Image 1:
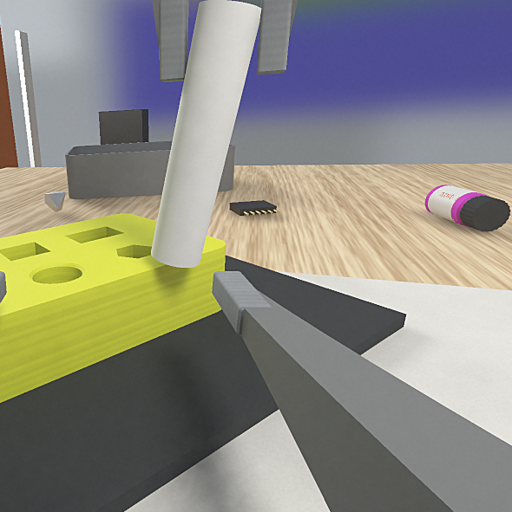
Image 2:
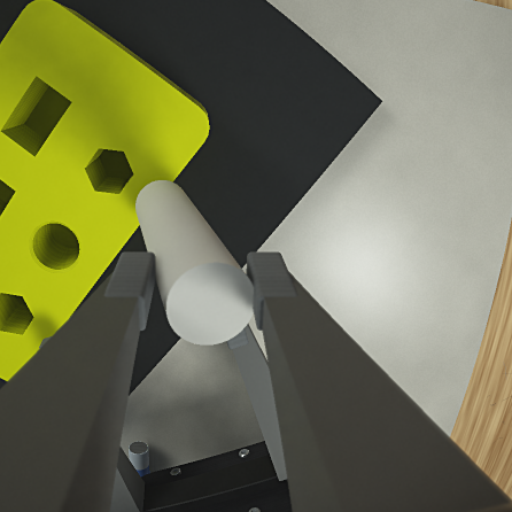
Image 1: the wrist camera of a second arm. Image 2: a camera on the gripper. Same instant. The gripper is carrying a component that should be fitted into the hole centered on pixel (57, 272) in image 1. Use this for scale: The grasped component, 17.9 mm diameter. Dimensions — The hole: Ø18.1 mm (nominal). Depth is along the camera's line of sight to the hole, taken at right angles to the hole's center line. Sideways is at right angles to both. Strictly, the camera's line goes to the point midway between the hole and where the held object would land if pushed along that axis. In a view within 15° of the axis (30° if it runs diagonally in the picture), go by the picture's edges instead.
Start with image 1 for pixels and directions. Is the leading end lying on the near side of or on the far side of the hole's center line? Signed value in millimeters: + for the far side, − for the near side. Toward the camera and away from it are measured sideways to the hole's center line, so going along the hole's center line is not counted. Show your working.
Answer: Image 1: leading end at (175, 257), hole at (57, 272)
Image 2: leading end at (161, 205), hole at (55, 247)
Let g be the gap along the axis, d the offset away from image 1's camera, and s the offset to the right in image 1
s ≈ 43.0 mm
In image 1 it looks 1.1 mm out along the axis: 0.93 g + 0.36 d - 0.06 s = 1.1
In image 2 it looks 19.0 mm across the axis (right is positive): -0.87 d + 0.49 s = 19.0
Solving: g = 3.0 mm, d = 2.4 mm
Answer: 2.4
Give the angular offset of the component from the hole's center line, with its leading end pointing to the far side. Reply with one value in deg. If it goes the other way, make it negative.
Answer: 4
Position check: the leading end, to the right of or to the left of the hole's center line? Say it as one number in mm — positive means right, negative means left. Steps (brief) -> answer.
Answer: Leading end at (175, 257), hole at (57, 272)
Gap along the axis ≈ 2.9 mm
Pushed straight in, it lands at (175, 264)
Its miss has a component of 118.2 px right
Scale that way ≈ 2.75 px/mm
Offset = 118.2 / 2.75 = 43.0 mm
Answer: 43.0
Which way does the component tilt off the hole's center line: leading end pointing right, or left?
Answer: Left
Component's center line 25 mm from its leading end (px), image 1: (190, 189)
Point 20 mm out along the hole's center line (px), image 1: (51, 219)
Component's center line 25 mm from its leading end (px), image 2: (172, 226)
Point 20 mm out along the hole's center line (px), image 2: (38, 268)
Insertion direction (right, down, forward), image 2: [0.00, -0.32, 0.95]
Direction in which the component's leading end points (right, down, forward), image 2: [-0.20, -0.31, 0.93]
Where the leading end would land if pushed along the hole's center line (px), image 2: (162, 203)
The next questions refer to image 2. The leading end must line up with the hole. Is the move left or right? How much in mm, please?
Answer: 24.7 mm left
